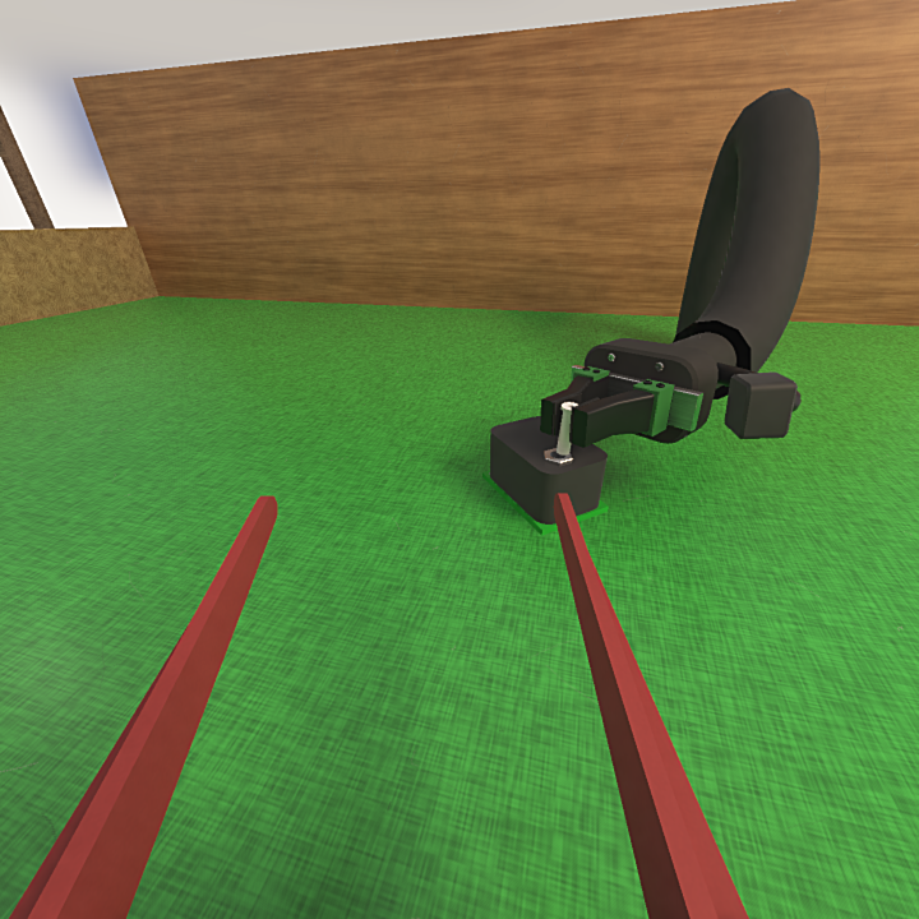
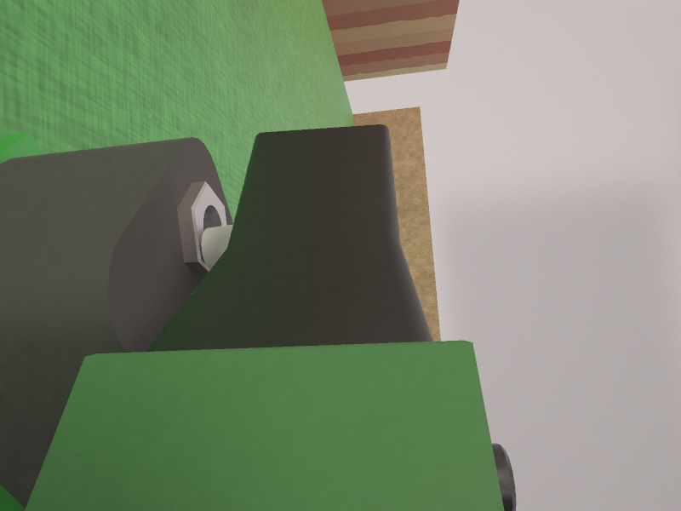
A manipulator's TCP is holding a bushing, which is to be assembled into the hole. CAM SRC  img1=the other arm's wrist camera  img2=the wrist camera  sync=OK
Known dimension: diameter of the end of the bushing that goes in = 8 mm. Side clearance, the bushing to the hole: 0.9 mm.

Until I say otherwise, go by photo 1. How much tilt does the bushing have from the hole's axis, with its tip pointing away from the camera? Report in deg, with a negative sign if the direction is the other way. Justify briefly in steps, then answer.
Tip at (562, 451)
30 mm back along its center line: (570, 407)
If it were straight, that would be at (568, 406)
The difference has a component of 0.7 px nearer to the camera
At about 0.66 px/mm, that's 0.7 / 0.66 = 1.1 mm
Its back end leans asin(1.1 / 30) = 2° that way, so its tip points further from the camera
So: +2
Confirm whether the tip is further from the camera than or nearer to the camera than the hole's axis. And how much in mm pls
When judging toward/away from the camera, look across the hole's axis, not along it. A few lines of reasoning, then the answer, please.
Photo 1: tip at (562, 451), hole at (558, 454)
Photo 2: tip at (211, 249), hole at (213, 231)
Let g be the gap along the axis, d the offset away from photo 1's camera, and s the offset to the right in photo 1
s ≈ 2.7 mm
In photo 1 it looks 2.2 mm out along the axis: 0.88 g + 0.48 d = 2.2
In photo 2 it looks 3.3 mm across the axis (down is positive): 0.99 d - 0.14 s = 3.3
Solving: g = 0.5 mm, d = 3.7 mm
So: Further, 3.7 mm
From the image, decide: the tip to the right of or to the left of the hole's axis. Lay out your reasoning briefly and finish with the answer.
Tip at (562, 451), hole at (558, 454)
Gap along the axis ≈ 0.4 mm
Pushed straight in, it lands at (562, 452)
Its miss has a component of 4.4 px to the right
Scale that way ≈ 1.66 px/mm
Offset = 4.4 / 1.66 = 2.7 mm
So: Right
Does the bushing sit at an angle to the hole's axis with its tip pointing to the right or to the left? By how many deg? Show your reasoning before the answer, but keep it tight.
Tip at (562, 451)
30 mm back along its center line: (570, 407)
If it were straight, that would be at (568, 406)
The difference has a component of 2.8 px to the right
At about 1.76 px/mm, that's 2.8 / 1.76 = 1.6 mm
Its back end leans asin(1.6 / 30) = 3° that way, so its tip points to the left
So: Left, 3°
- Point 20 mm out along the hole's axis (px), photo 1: (561, 425)
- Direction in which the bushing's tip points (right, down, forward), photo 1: [-0.03, 0.83, 0.55]
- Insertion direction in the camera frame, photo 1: [0.01, 0.86, 0.51]
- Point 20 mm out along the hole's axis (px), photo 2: (318, 221)
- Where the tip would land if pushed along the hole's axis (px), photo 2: (209, 249)
